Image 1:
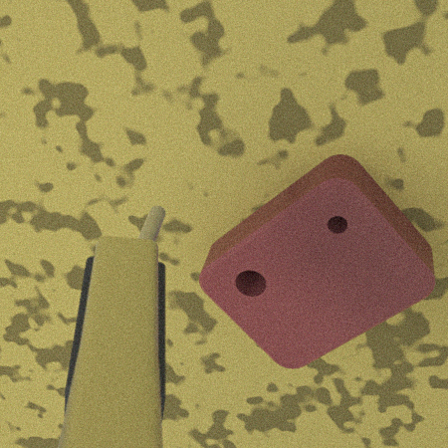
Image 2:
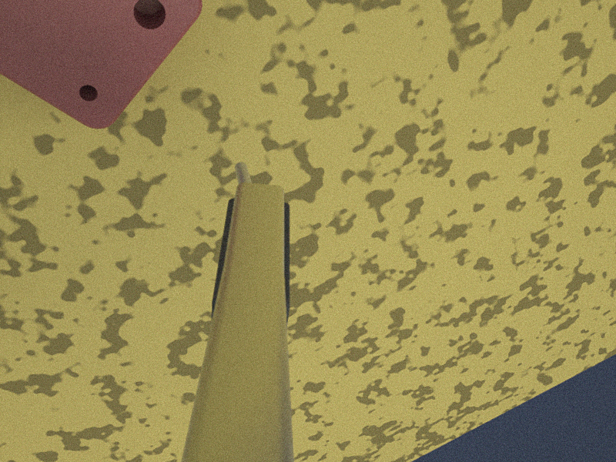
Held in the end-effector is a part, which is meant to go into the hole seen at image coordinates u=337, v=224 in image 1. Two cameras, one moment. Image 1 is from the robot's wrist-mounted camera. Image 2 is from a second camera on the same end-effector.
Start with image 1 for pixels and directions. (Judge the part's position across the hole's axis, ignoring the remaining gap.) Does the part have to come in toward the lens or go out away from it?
out
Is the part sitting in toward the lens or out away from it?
in
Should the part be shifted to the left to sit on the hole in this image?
No
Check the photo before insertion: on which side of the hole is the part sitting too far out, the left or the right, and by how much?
The left, 37.8 mm
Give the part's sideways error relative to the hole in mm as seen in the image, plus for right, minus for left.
-37.8 mm
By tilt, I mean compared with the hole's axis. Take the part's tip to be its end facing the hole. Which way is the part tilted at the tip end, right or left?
Left
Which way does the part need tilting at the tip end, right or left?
Right
